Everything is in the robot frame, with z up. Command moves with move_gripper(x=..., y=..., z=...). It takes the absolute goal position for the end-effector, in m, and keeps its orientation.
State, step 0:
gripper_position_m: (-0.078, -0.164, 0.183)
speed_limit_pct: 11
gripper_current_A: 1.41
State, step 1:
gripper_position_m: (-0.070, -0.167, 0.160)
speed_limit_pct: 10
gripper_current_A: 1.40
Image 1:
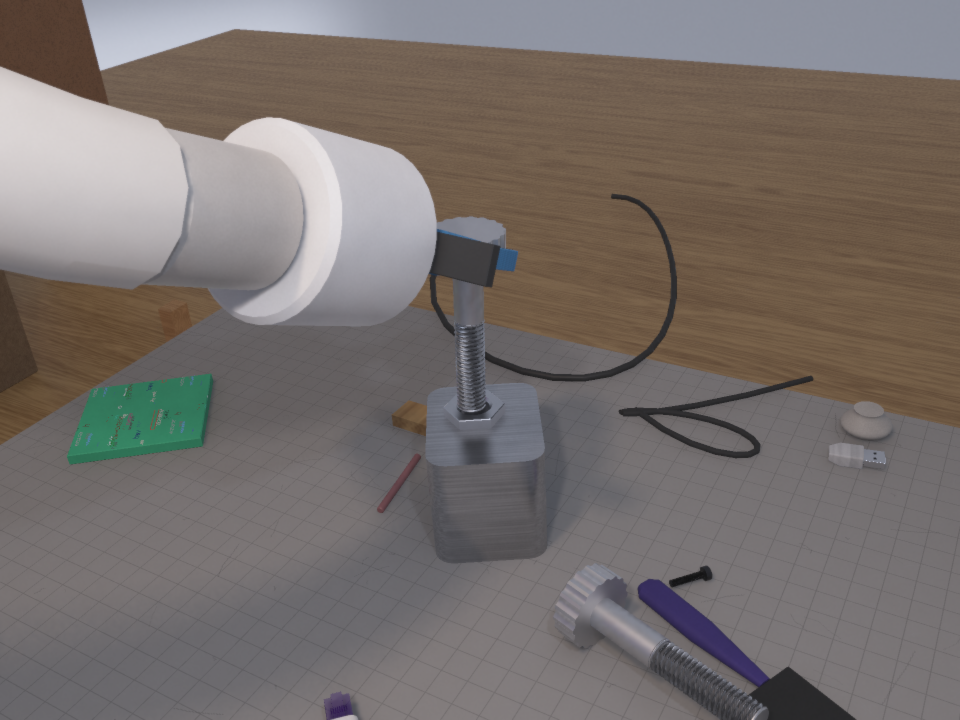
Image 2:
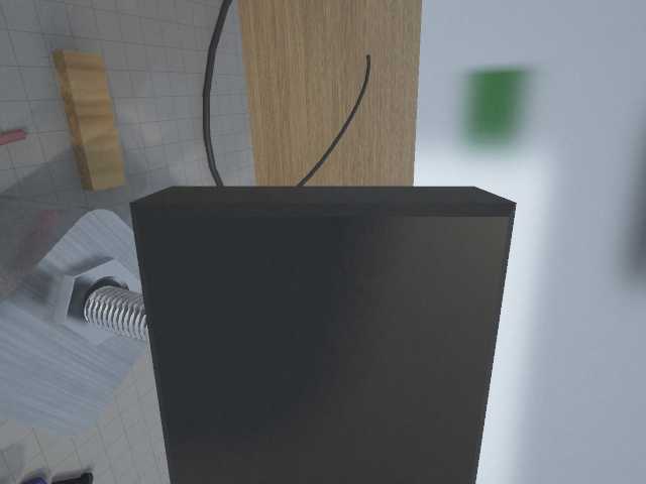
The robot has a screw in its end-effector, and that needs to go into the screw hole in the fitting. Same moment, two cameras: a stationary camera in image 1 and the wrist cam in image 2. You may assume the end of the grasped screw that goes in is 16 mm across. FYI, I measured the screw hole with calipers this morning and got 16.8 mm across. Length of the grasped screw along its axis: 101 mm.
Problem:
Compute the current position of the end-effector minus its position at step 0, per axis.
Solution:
(0.008, -0.003, -0.023)

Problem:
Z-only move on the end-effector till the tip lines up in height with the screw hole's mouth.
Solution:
move_gripper(x=-0.070, y=-0.167, z=0.158)
